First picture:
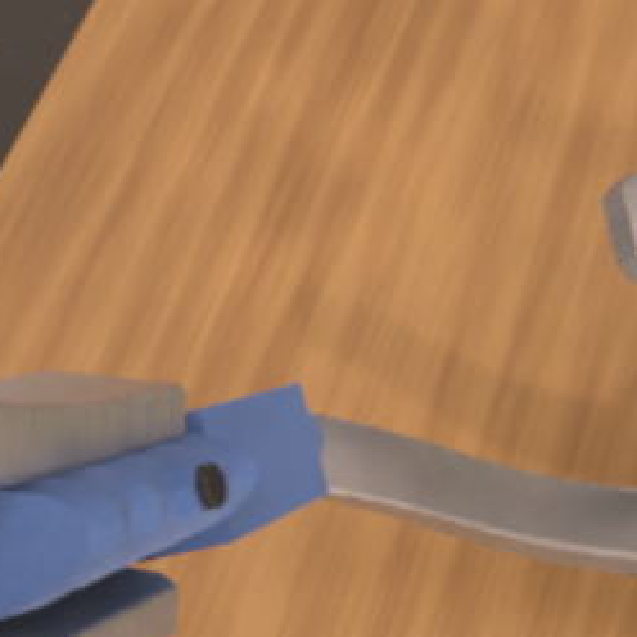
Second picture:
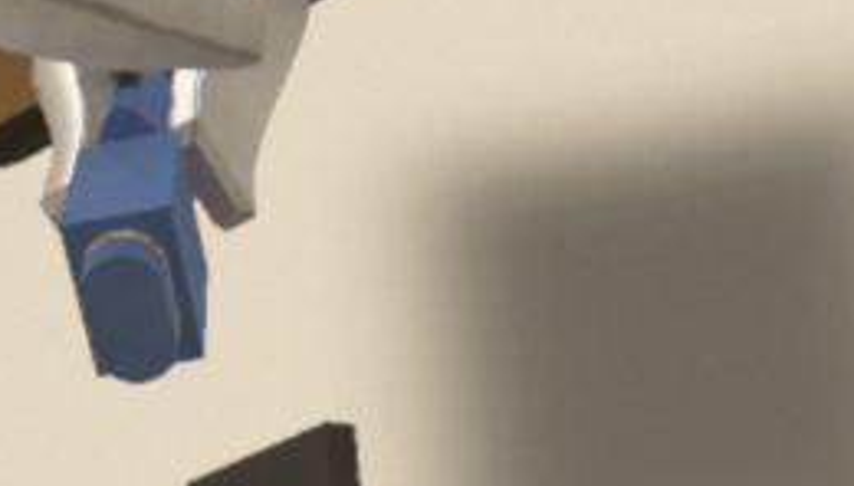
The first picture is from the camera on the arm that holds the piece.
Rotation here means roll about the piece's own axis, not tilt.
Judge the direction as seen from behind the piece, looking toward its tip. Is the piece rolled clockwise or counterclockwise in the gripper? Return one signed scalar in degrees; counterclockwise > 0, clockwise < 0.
18.5

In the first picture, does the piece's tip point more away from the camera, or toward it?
Away

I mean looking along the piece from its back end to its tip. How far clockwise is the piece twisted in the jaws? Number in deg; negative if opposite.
-18.5
